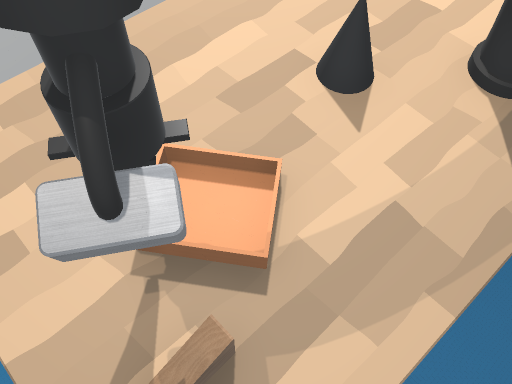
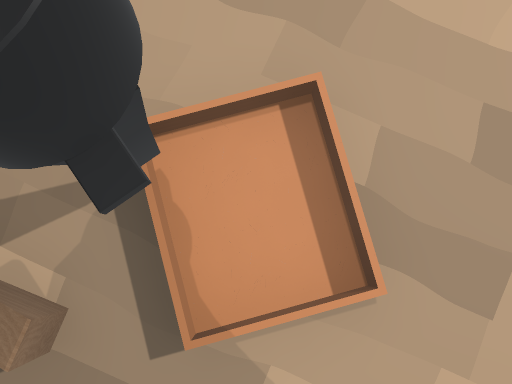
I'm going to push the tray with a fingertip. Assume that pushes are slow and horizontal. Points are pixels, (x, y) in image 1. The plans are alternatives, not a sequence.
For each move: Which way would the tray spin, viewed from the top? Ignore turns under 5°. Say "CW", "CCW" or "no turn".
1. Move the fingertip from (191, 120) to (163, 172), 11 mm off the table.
CCW
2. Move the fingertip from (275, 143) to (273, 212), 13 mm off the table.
CW
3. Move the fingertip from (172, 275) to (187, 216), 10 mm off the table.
CW
